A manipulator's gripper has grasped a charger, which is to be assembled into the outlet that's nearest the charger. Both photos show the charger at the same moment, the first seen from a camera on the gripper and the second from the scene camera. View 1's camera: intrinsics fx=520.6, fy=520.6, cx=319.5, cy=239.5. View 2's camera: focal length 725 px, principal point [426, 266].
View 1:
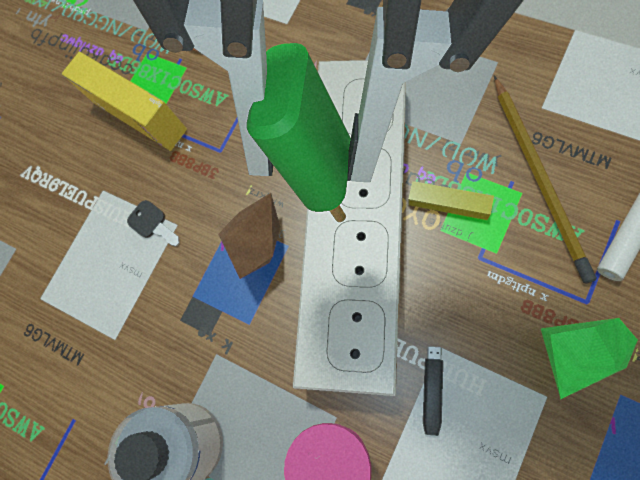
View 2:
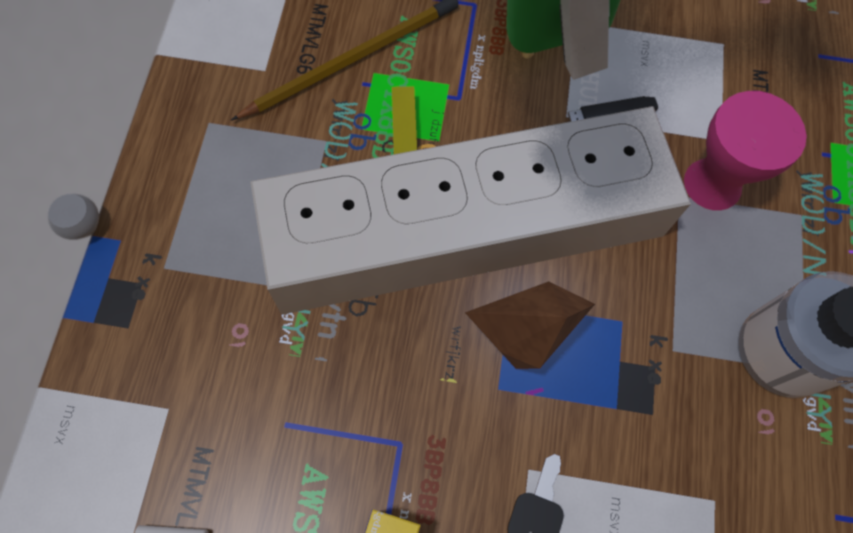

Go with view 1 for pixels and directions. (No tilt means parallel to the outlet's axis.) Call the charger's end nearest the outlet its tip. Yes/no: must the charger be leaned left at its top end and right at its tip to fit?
no
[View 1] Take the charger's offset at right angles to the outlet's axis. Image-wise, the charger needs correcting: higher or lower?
Lower
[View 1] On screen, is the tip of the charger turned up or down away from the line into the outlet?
down
